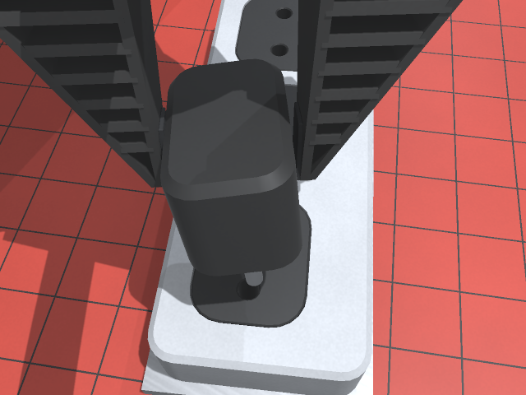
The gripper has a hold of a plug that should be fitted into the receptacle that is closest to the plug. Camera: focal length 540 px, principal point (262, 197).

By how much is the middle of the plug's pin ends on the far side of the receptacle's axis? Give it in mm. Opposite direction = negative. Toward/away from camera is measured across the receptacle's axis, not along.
-0.4

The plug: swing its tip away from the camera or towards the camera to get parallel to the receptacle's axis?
away

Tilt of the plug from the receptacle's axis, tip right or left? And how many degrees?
4.9° right

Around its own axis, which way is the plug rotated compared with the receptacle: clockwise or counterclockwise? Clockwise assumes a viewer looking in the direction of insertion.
counterclockwise

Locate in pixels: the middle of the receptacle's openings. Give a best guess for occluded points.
(252, 256)

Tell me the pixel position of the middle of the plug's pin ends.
(253, 249)

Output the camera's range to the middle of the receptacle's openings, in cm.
14.9 cm

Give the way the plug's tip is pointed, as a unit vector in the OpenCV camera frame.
[0.11, 0.65, 0.75]

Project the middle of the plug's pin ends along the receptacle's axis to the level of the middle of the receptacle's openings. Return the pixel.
(253, 257)
